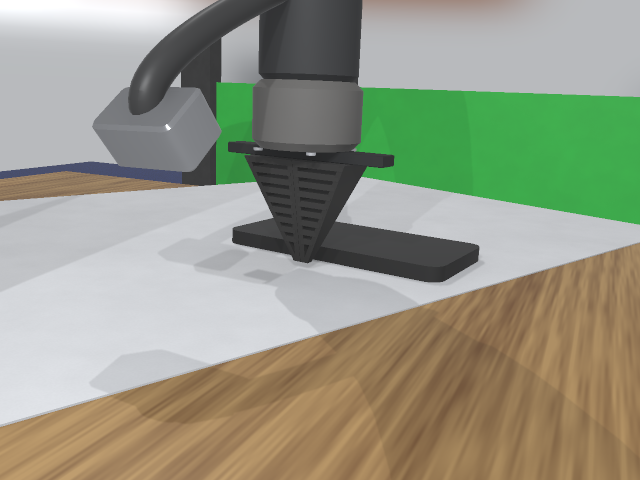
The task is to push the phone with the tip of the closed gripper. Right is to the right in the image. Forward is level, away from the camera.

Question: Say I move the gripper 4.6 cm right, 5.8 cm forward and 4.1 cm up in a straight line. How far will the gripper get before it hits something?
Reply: All the way
